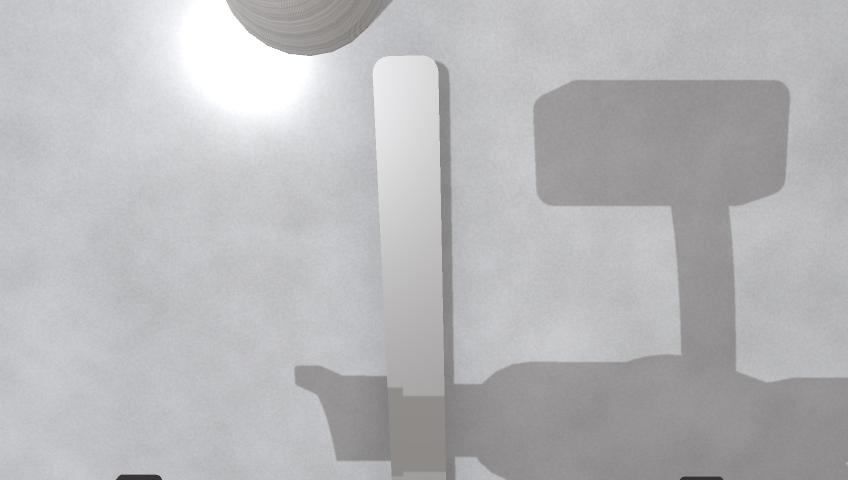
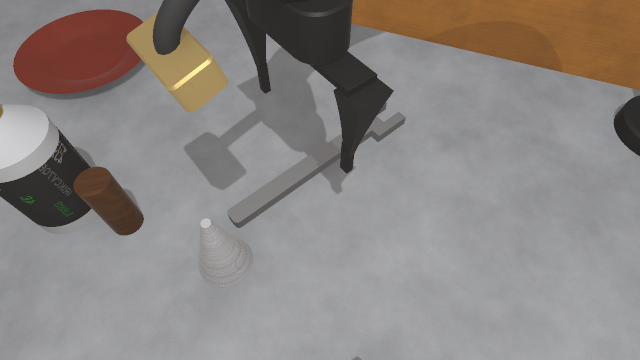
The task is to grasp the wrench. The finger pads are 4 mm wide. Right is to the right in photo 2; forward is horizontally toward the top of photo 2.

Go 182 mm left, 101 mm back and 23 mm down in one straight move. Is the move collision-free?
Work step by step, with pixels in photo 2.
Path of the gripper's tip: [303, 126] to [74, 241]
Height above the table: 70 mm to 46 mm
After 108 mm, a finger hits the cone at [221, 230].
Answer: No.
